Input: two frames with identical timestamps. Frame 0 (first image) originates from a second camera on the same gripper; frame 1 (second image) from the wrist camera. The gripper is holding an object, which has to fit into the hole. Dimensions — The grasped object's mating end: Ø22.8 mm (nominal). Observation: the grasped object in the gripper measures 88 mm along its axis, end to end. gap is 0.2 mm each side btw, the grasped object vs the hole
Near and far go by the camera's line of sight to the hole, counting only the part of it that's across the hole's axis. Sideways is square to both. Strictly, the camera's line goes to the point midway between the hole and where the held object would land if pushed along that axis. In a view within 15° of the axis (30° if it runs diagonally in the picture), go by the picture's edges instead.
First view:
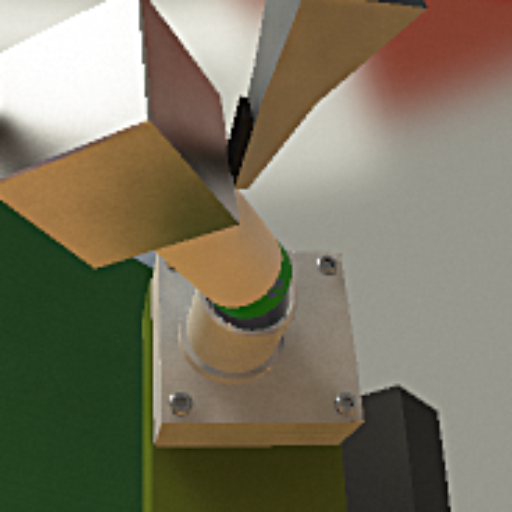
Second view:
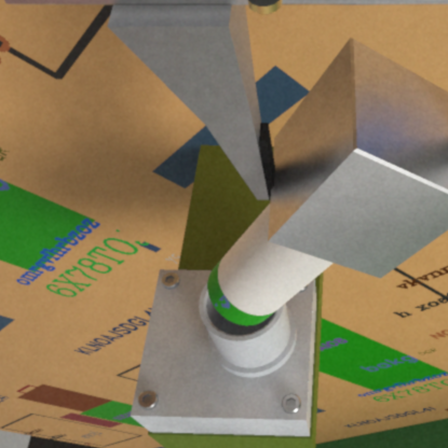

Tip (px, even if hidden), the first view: (253, 279)
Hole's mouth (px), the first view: (249, 289)
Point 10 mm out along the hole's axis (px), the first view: (257, 271)
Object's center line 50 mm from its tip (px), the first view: (166, 187)
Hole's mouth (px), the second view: (241, 301)
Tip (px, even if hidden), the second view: (239, 294)
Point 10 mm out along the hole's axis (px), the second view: (236, 287)
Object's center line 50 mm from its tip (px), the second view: (321, 214)
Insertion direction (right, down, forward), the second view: [0.00, 0.47, 0.88]
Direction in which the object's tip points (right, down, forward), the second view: [-0.54, 0.42, 0.73]
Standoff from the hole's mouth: 5.3 mm
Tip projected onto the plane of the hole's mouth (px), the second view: (241, 301)
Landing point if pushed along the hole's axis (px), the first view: (249, 289)
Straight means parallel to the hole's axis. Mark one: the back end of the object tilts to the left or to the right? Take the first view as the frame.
left
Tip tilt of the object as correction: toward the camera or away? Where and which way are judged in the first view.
As correction, the tip should be tilted 18° toward the camera.
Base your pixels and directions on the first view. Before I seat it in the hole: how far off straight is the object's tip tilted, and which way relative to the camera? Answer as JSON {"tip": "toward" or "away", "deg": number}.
{"tip": "away", "deg": 18}
